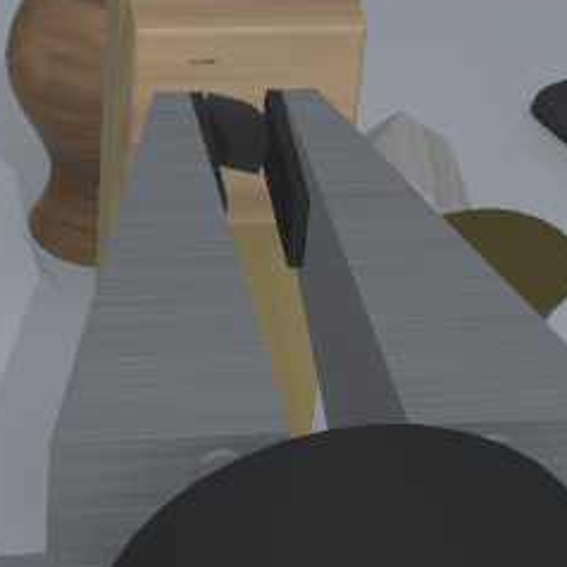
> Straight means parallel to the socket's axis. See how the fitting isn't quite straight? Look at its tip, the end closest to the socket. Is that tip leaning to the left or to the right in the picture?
Left
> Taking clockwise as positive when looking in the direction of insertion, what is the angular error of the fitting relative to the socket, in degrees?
16.1°
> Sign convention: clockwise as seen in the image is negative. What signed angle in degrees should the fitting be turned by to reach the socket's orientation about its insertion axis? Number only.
16.1
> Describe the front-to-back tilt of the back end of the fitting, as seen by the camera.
Leaning toward the camera
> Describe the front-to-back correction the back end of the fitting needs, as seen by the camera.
Leaning away from the camera
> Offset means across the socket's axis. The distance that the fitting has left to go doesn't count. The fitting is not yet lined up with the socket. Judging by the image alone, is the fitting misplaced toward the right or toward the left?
Toward the right
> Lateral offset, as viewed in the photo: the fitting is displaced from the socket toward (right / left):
Right
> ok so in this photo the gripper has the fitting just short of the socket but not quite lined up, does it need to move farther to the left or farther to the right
farther to the left
